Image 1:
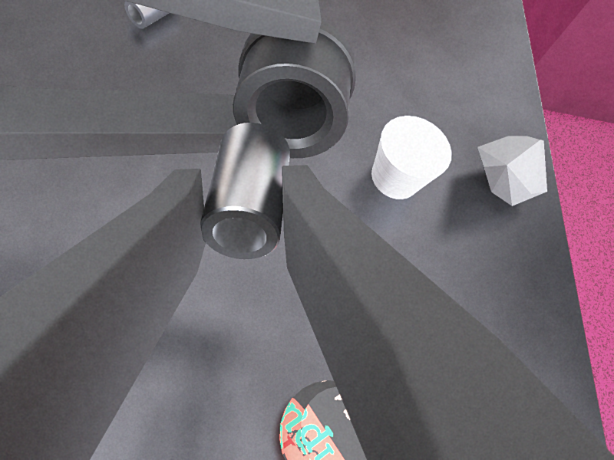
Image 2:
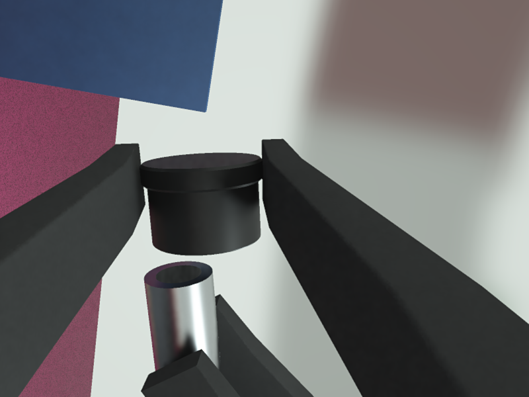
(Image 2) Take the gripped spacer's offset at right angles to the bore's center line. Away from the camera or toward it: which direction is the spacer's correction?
Away from the camera.

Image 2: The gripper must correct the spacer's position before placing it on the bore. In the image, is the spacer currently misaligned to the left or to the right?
To the left
